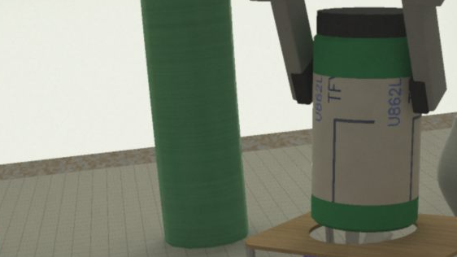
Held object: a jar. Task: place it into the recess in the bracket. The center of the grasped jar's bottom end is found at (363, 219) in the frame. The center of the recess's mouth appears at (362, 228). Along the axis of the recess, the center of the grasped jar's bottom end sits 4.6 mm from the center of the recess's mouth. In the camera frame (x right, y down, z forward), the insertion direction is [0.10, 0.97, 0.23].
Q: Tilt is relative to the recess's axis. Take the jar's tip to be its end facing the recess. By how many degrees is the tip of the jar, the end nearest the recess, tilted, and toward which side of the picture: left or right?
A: 5° to the left
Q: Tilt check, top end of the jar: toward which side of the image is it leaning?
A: Right
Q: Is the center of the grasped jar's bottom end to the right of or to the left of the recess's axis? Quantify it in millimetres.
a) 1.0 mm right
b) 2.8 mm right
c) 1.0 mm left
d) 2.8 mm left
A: a
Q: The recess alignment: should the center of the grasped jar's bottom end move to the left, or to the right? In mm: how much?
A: Left, 1.0 mm
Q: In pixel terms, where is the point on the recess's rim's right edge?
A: (417, 225)
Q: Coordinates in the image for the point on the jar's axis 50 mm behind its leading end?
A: (366, 130)
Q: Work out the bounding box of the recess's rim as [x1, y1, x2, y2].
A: [308, 214, 417, 243]
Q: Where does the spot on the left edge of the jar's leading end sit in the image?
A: (314, 218)
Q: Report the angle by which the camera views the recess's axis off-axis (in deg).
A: 75°
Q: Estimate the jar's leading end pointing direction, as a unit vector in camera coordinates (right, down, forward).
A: [0.01, 0.97, 0.24]
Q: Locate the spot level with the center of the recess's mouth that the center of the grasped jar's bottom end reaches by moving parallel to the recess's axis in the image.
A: (364, 227)
